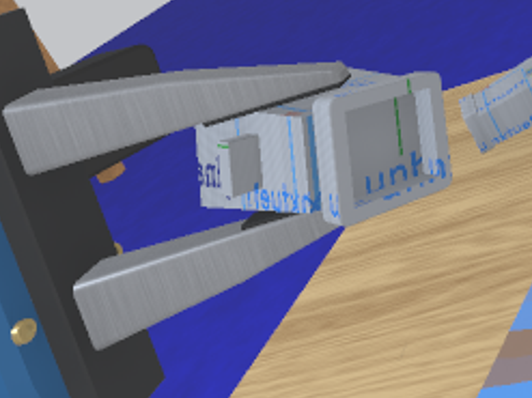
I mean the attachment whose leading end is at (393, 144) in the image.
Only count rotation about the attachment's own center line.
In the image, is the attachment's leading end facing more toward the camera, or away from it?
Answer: Toward
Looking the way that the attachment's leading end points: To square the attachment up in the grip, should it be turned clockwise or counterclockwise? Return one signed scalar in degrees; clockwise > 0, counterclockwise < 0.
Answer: 14
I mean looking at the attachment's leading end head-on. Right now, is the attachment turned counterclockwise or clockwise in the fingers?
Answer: Clockwise
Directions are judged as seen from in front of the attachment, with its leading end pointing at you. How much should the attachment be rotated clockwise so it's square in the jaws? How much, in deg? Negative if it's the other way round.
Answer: -14
